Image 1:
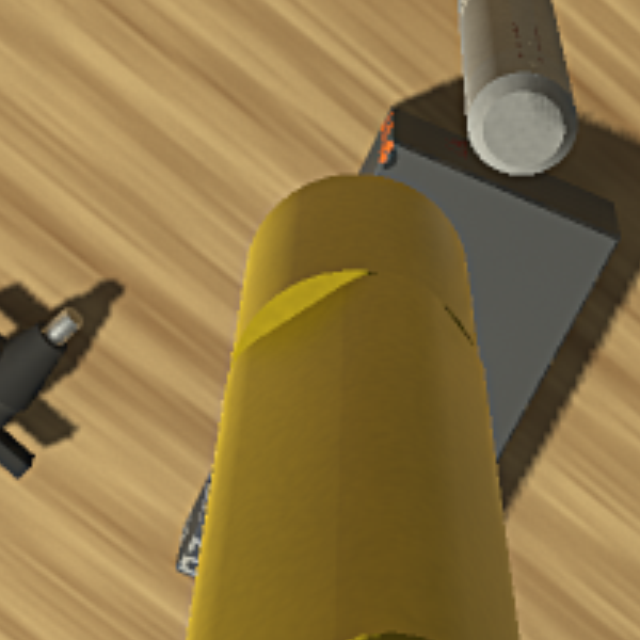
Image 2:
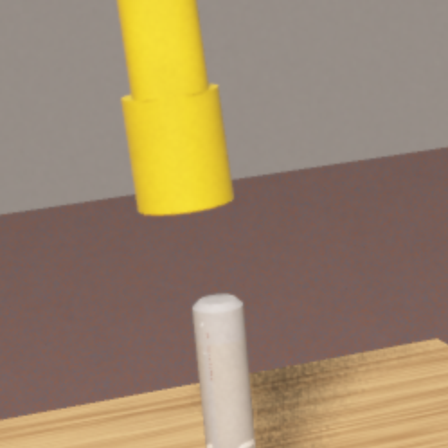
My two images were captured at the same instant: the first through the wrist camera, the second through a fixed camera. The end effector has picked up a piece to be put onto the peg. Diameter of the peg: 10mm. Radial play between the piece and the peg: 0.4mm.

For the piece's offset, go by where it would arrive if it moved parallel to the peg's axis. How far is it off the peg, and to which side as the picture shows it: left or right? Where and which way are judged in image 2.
4.1 mm to the left
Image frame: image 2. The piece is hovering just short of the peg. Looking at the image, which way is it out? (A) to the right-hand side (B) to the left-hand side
B
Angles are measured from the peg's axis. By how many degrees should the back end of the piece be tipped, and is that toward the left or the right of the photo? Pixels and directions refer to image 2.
3°, toward the right.
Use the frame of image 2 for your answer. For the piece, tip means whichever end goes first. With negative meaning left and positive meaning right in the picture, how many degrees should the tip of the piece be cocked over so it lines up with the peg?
-3°
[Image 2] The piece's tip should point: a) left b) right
a
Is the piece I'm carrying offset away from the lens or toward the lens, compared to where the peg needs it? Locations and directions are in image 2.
It's offset toward the lens.
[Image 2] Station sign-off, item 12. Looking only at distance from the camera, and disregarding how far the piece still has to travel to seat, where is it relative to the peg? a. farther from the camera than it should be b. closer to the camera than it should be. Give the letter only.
b
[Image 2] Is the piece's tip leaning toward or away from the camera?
It's leaning toward the camera.
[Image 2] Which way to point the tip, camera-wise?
Away from the camera.
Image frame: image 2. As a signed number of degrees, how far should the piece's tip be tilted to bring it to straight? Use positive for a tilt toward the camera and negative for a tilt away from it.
-3°
